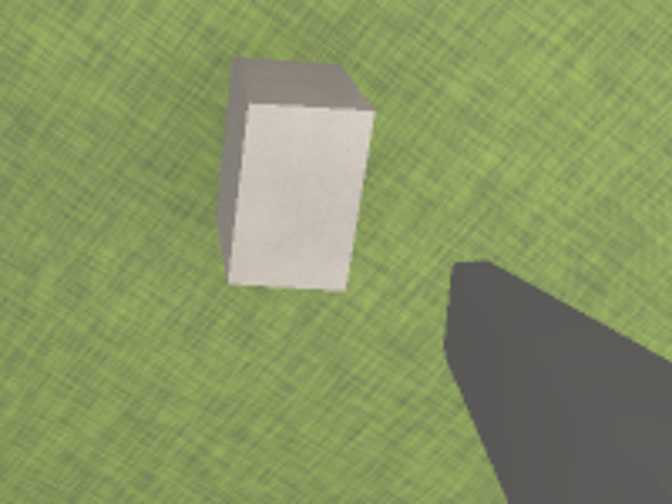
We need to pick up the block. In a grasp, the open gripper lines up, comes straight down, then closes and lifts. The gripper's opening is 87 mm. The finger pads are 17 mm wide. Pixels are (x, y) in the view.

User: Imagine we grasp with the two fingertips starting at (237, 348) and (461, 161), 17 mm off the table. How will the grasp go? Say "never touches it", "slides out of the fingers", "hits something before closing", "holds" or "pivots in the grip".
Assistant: slides out of the fingers
